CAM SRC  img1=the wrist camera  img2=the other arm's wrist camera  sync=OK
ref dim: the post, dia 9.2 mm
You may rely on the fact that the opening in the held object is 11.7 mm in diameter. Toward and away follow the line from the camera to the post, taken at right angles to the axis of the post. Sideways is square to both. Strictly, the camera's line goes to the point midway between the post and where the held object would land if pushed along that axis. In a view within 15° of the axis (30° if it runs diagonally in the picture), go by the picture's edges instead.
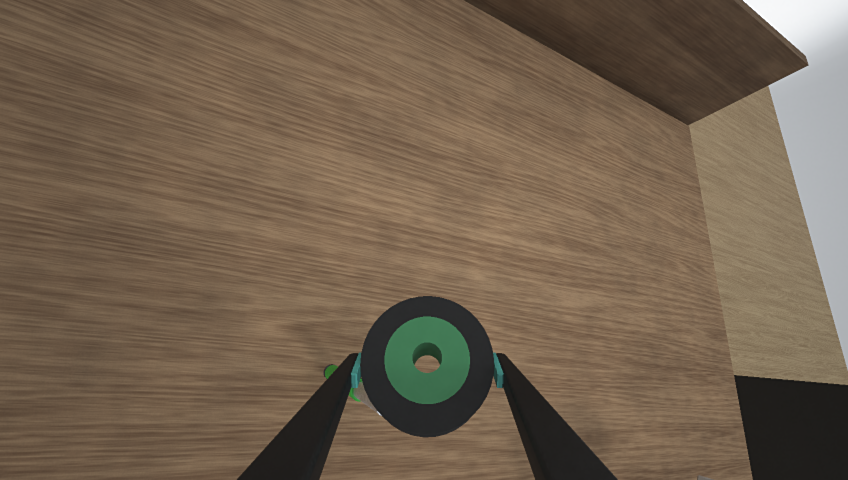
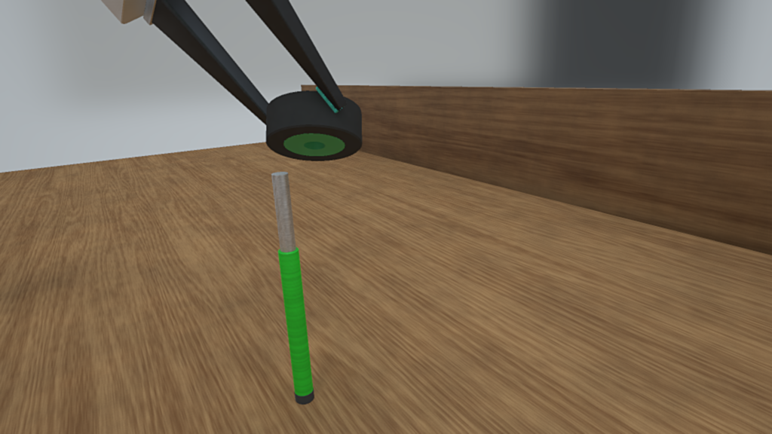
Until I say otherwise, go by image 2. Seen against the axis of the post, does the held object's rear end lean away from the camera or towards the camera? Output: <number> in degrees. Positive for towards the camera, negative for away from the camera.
-30
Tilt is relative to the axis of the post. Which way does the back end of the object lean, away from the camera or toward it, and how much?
Away from the camera, 30 degrees.
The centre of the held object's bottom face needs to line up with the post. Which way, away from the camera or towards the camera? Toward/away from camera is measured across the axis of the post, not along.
away
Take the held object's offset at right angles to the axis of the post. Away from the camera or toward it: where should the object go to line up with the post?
Away from it
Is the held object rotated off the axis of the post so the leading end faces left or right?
left
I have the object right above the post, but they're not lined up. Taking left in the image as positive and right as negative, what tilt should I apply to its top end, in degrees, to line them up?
6°
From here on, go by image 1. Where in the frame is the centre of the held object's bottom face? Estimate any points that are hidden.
[427, 368]
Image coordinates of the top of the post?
[386, 405]
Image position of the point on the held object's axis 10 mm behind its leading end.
[427, 363]
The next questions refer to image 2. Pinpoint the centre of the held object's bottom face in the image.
[314, 145]
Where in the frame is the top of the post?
[279, 173]
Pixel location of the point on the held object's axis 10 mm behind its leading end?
[314, 128]
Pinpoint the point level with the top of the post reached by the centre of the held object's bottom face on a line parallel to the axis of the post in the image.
[316, 172]
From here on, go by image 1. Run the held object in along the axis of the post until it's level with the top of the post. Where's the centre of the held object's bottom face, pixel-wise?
[414, 366]
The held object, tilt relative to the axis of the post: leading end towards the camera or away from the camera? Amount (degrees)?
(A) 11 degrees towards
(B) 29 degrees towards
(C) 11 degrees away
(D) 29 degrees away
D
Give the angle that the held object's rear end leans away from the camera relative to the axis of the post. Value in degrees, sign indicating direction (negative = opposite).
-29
